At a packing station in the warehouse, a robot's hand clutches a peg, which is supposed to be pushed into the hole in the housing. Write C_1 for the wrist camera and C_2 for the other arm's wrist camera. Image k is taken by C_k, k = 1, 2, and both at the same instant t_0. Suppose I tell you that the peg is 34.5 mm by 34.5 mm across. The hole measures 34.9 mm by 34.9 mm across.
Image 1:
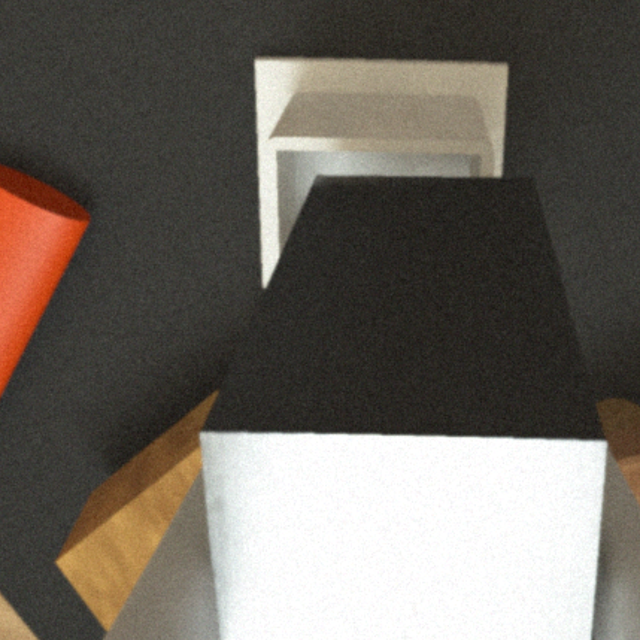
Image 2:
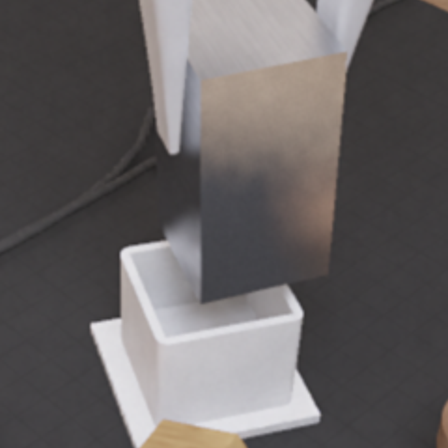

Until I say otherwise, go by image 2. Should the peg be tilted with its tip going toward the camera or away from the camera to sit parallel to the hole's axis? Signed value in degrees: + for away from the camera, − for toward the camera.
-1
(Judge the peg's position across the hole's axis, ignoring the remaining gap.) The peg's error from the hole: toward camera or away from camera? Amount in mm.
Away from camera, 3 mm.
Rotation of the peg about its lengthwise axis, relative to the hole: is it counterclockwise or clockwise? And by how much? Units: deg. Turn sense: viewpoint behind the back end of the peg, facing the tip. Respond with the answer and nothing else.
Counterclockwise, 1 degree
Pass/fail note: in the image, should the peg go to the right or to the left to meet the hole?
To the left
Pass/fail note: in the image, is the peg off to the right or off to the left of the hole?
Off to the right
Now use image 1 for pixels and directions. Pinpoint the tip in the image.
(424, 274)
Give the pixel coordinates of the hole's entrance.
(377, 246)
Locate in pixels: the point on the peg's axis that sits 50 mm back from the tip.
(410, 479)
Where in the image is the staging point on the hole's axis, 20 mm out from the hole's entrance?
(372, 300)
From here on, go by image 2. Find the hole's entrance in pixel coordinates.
(209, 282)
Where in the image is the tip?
(240, 247)
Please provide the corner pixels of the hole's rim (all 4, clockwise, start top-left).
(128, 253), (249, 232), (294, 314), (165, 338)
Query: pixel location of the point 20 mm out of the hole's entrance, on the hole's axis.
(212, 223)
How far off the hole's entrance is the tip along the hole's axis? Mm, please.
10 mm
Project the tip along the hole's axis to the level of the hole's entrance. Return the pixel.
(238, 278)
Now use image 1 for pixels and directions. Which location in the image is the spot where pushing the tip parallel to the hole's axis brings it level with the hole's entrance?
(423, 248)
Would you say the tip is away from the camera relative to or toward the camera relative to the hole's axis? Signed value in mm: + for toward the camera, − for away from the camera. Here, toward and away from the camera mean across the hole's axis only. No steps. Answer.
0
